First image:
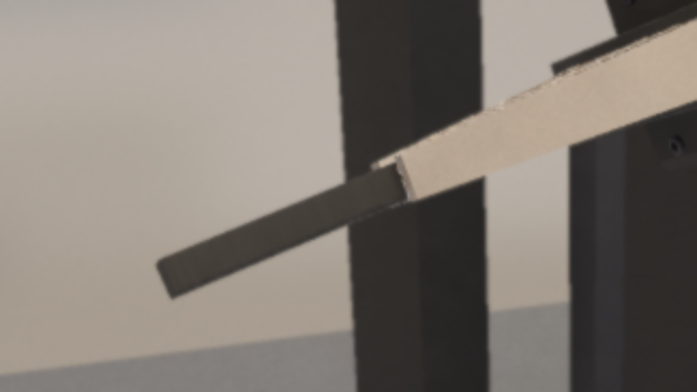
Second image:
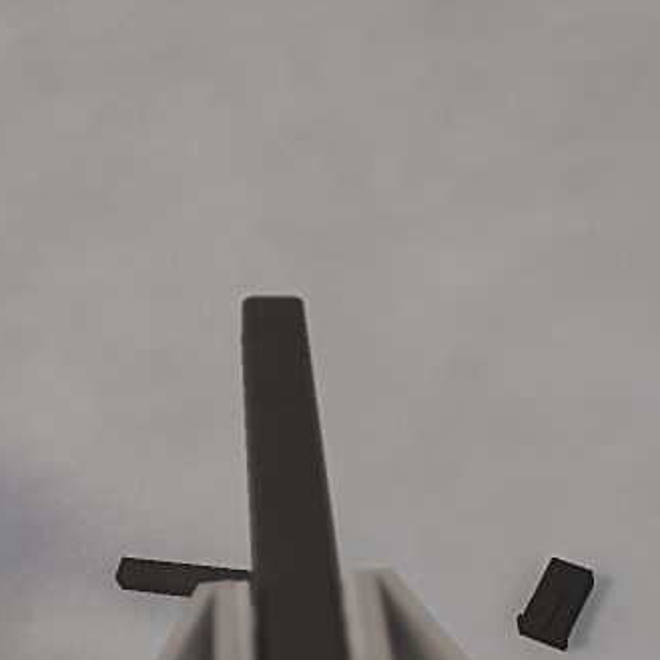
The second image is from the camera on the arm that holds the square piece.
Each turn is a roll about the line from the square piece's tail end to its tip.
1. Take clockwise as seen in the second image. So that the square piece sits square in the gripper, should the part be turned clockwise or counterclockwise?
Counterclockwise
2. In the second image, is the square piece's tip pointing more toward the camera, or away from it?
Away
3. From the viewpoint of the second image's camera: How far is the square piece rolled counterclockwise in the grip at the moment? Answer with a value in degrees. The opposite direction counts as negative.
-6
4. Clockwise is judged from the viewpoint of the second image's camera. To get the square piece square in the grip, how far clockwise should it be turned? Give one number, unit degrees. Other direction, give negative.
-6
